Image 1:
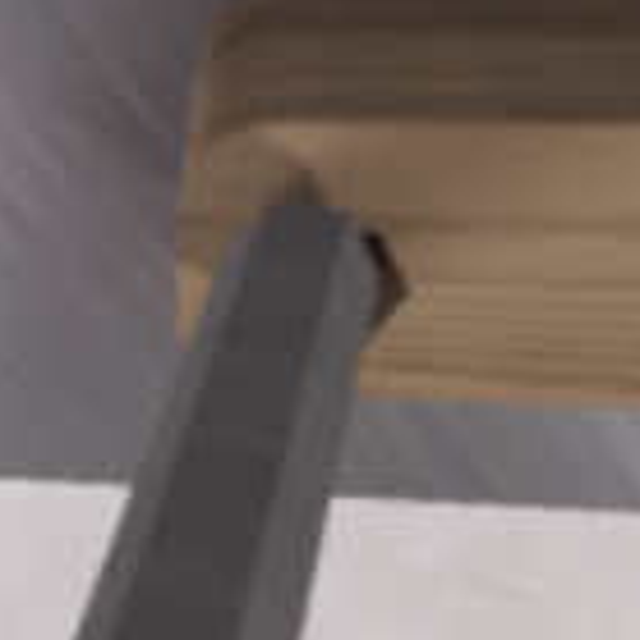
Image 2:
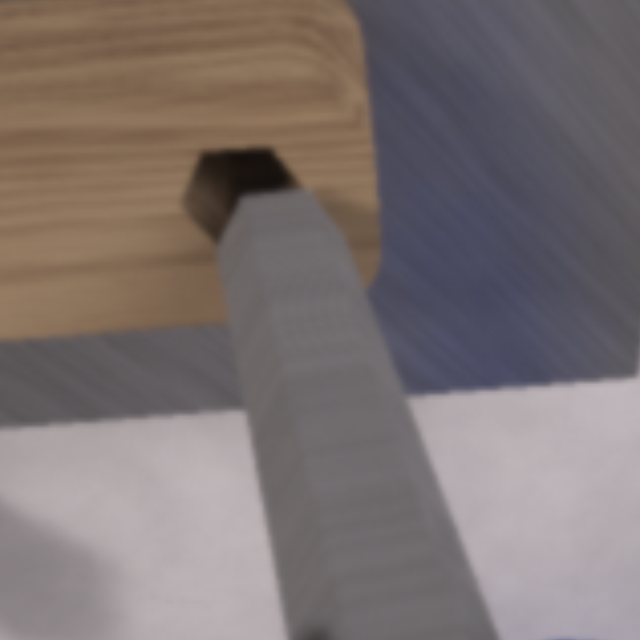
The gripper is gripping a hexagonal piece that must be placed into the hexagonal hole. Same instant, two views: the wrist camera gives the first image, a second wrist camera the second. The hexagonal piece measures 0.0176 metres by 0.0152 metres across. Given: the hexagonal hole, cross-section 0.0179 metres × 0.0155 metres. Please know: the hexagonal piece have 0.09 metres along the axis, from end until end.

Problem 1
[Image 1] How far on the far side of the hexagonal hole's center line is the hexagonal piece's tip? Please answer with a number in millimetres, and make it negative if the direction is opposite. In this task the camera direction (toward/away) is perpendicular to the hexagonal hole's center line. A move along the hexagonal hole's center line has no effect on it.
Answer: -6
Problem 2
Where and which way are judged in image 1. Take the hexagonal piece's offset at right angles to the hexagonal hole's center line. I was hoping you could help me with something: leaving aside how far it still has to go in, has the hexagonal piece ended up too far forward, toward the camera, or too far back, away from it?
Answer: forward
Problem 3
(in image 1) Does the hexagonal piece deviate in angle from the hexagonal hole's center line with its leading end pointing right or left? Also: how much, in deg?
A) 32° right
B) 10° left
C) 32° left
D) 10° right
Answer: D
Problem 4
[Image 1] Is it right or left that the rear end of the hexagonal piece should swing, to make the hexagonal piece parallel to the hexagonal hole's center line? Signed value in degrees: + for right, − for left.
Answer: 10
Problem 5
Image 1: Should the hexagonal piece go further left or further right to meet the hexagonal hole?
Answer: right
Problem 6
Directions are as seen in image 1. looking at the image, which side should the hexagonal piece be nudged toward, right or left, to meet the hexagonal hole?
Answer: right
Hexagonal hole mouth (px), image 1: (332, 290)
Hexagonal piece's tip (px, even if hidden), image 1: (300, 261)
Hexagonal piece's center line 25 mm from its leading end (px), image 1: (259, 398)
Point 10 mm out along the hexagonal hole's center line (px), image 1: (335, 339)
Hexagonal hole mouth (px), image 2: (244, 199)
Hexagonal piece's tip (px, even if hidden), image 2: (279, 238)
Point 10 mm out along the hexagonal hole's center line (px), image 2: (240, 239)
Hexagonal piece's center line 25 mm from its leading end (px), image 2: (308, 341)
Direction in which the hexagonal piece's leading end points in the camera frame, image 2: [-0.23, -0.60, 0.77]
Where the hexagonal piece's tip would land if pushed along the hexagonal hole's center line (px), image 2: (279, 229)
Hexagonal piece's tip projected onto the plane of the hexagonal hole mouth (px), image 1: (300, 250)
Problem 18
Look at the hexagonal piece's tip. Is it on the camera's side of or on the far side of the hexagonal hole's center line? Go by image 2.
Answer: Far side
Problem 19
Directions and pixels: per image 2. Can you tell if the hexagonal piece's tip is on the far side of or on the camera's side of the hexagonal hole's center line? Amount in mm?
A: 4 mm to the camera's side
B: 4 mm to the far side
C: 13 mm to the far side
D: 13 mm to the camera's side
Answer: B
